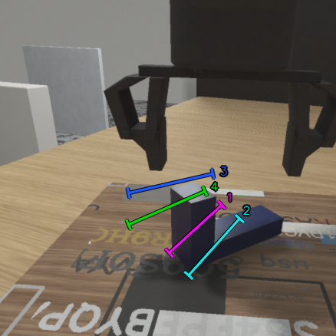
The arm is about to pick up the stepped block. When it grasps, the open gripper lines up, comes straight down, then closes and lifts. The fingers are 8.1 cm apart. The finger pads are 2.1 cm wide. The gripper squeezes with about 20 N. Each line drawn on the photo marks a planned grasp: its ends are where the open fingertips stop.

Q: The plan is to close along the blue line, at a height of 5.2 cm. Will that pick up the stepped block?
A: No
